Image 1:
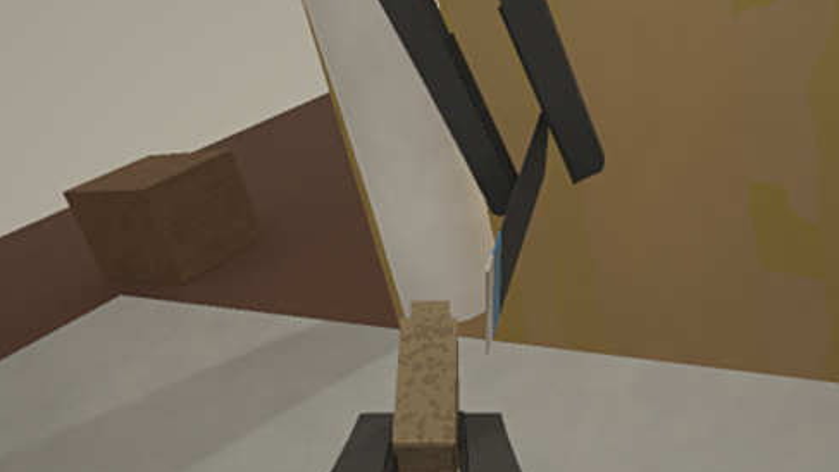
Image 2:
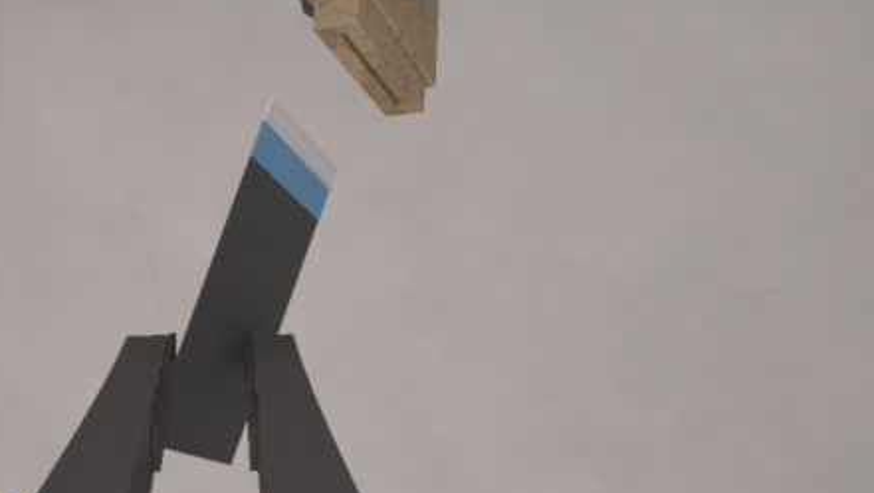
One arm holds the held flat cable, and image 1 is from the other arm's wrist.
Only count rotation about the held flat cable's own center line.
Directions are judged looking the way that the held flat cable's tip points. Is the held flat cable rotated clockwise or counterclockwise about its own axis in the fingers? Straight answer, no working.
Counterclockwise

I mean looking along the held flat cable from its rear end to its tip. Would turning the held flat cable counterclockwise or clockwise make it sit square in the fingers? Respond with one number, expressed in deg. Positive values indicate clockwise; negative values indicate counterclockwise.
28

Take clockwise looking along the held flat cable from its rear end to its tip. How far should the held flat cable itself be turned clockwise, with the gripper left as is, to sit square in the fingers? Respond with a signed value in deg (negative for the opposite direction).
28

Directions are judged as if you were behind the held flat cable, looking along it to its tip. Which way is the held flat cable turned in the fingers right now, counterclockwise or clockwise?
Counterclockwise
